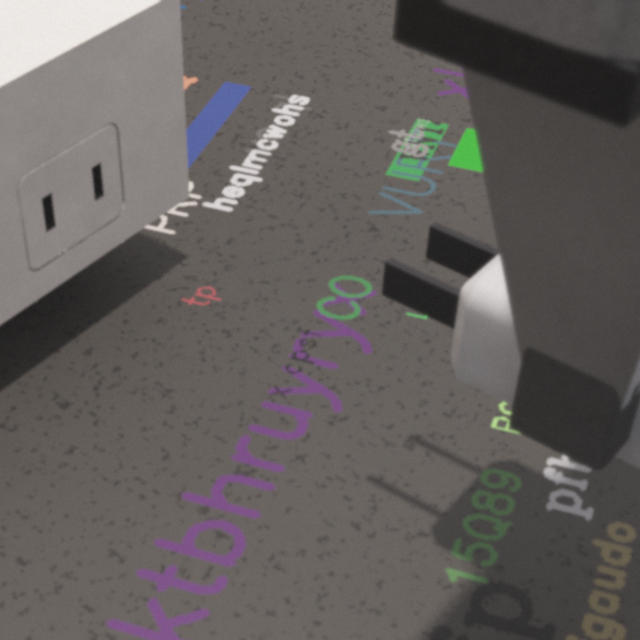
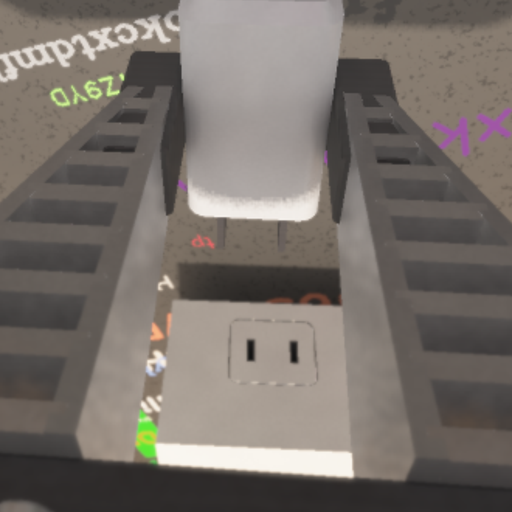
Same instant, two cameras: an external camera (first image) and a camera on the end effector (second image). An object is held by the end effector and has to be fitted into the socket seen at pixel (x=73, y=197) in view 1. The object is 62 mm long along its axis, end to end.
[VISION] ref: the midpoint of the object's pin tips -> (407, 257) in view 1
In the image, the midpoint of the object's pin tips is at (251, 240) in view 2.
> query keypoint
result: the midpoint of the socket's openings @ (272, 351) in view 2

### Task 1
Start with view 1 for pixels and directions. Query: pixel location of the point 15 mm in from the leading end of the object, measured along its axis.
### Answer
(488, 294)

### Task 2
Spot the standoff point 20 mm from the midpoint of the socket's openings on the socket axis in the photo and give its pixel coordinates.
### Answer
(157, 236)

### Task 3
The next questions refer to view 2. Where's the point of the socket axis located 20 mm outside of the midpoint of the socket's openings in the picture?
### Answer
(275, 313)

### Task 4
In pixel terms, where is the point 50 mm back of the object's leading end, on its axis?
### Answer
(259, 42)

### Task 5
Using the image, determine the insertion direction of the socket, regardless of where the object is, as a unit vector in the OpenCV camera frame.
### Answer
[0.00, 0.75, 0.66]

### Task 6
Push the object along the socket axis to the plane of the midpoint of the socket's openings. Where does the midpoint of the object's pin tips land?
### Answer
(245, 387)

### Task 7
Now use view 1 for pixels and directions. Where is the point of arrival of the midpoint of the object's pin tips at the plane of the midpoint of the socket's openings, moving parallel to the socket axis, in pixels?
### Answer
(98, 122)

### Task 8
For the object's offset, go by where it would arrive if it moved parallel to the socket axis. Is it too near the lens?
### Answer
Yes

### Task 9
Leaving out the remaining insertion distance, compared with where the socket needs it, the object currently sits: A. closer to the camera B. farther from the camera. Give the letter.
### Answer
A

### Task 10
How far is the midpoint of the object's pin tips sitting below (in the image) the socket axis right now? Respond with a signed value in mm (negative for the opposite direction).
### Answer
-13.9

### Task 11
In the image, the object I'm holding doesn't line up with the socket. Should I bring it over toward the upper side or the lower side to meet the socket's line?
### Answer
lower

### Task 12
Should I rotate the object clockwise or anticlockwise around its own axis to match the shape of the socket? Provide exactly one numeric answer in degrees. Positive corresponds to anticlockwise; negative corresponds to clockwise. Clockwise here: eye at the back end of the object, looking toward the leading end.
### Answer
1

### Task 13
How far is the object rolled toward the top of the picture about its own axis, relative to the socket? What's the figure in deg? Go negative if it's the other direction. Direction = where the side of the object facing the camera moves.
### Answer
1

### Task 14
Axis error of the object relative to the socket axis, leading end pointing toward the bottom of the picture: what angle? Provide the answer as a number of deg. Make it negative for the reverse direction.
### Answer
-1

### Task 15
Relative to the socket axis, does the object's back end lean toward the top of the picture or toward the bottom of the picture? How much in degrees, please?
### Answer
Down, 1 degree
